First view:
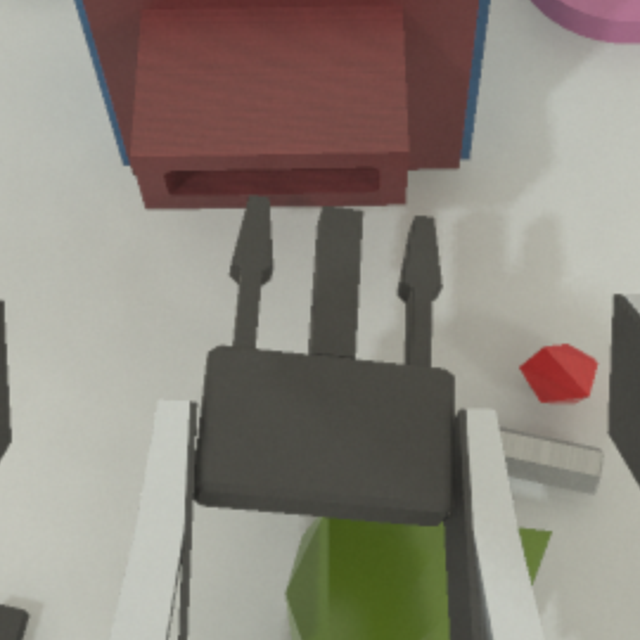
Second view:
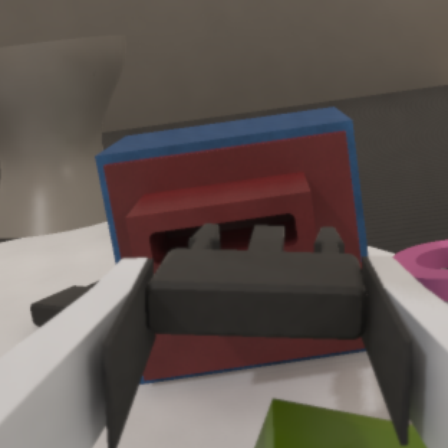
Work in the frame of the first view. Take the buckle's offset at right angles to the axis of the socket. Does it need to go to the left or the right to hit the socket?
left

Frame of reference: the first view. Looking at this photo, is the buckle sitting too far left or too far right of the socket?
It's sitting too far right.

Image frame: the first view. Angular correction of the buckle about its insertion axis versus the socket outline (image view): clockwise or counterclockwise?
counterclockwise

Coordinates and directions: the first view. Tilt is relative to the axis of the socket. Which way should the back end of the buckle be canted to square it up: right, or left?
It should be canted right.
